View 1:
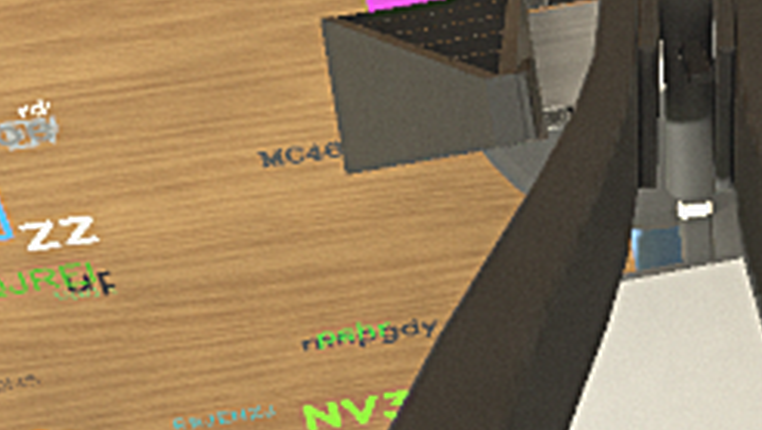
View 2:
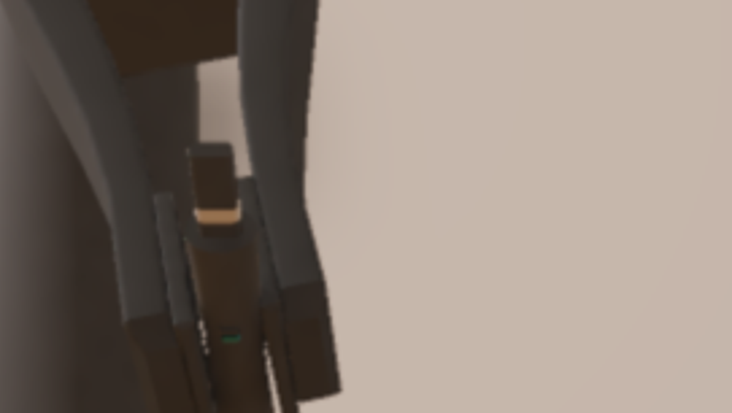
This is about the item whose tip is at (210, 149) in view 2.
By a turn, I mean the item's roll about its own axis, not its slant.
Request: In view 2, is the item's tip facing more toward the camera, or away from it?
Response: toward
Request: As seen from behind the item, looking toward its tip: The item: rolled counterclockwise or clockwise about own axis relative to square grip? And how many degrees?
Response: 11.4 degrees counterclockwise
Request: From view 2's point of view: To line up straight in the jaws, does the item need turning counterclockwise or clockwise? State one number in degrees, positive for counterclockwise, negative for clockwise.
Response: +11.4
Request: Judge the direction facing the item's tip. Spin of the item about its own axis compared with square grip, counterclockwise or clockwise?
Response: clockwise
